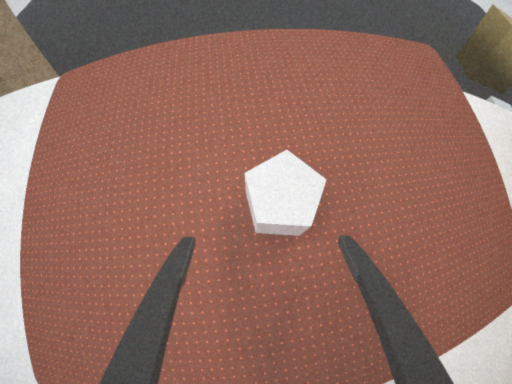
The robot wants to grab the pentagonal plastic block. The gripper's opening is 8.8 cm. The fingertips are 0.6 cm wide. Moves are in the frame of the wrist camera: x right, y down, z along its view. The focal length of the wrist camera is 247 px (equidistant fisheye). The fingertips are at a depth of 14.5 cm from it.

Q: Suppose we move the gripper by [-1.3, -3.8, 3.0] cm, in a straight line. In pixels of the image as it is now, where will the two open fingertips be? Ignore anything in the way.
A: [187, 180] and [309, 180]

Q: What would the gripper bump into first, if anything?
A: The pentagonal plastic block

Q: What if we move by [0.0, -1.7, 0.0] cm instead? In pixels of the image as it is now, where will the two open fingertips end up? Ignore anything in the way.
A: [194, 212] and [339, 212]

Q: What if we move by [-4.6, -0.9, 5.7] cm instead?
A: [159, 215] and [261, 216]

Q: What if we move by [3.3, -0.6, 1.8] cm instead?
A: [250, 227] and [372, 224]
